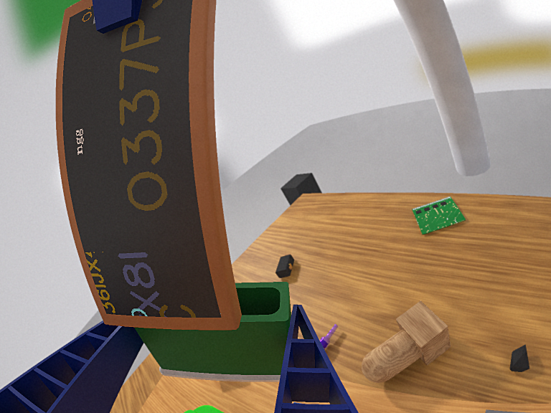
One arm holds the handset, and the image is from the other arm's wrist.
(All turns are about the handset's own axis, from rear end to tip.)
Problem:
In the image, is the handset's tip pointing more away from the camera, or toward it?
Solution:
away
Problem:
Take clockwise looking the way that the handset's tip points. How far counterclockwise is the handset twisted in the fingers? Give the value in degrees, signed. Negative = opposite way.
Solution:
0
